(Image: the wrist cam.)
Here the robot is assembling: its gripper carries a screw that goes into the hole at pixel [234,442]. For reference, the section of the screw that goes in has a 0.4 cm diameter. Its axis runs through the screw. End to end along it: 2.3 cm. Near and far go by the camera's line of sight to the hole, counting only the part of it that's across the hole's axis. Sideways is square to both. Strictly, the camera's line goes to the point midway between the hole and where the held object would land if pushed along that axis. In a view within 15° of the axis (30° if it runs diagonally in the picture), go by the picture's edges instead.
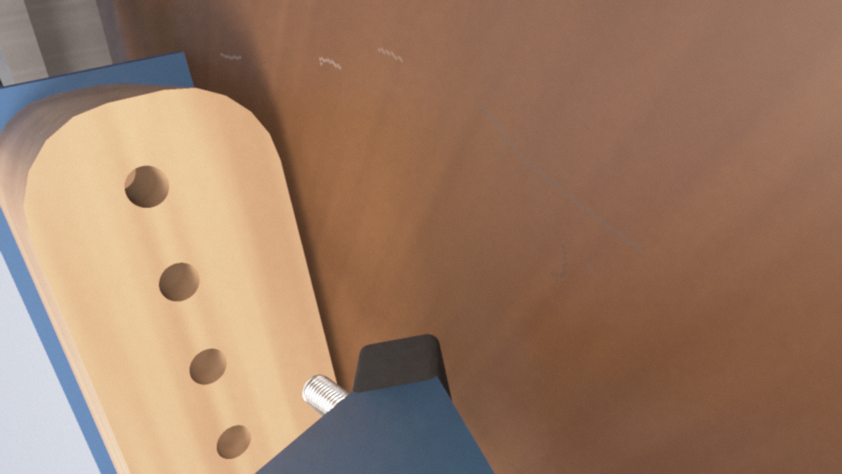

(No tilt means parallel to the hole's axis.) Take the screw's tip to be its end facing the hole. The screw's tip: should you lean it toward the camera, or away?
toward
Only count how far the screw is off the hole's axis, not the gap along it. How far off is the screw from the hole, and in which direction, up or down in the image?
11.5 mm up
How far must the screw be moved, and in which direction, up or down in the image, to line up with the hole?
11.5 mm down
